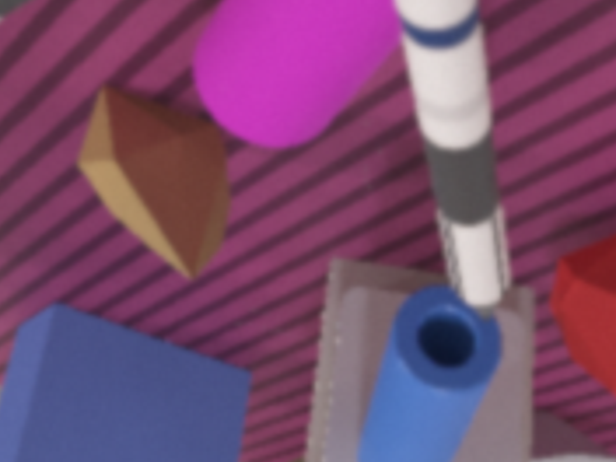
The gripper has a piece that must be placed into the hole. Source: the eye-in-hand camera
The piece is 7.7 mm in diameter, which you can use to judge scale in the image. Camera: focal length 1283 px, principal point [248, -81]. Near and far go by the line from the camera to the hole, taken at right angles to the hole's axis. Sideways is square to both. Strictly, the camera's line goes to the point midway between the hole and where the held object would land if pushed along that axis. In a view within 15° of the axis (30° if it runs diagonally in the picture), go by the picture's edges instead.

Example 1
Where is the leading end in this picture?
[486, 319]

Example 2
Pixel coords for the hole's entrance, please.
[447, 337]

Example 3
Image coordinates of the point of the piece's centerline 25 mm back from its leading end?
[475, 243]

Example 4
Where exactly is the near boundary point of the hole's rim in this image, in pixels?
[436, 363]

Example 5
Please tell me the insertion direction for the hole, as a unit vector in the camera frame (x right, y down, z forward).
[-0.01, 0.61, 0.79]

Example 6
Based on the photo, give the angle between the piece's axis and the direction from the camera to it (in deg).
22

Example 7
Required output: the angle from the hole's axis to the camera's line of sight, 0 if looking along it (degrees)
22

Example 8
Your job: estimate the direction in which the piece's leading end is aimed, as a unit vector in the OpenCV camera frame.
[0.20, 0.62, 0.75]

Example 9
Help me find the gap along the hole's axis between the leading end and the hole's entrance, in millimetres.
10.7

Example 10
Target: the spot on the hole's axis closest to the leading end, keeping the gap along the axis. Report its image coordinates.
[457, 311]

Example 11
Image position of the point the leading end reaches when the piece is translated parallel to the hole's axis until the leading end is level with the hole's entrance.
[475, 345]

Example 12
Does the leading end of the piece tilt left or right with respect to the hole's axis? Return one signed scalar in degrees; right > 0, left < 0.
+12

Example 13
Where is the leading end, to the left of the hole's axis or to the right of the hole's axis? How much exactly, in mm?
4.2 mm right
